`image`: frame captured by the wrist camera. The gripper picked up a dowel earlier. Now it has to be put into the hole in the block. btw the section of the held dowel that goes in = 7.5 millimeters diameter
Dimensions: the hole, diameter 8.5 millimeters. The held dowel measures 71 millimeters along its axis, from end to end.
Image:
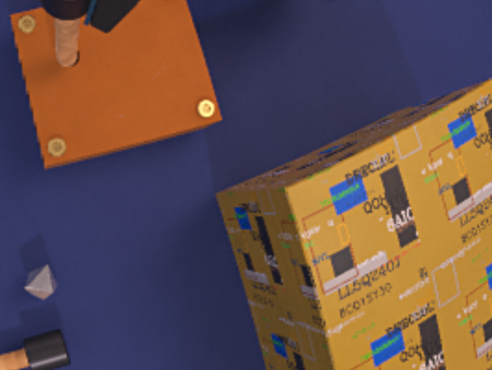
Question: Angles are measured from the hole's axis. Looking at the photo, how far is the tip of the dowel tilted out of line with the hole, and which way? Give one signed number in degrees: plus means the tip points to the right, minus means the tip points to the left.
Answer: 2°

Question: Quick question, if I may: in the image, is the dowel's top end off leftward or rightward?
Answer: It is off 2° leftward.

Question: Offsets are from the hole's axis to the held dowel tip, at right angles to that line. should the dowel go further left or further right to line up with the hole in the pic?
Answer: further right

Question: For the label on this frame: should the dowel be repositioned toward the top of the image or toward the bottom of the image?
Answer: Top

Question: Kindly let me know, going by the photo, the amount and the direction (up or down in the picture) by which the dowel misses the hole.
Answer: Down, 2.3 mm

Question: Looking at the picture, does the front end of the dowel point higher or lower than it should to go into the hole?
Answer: lower

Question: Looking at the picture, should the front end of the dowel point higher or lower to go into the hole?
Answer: higher
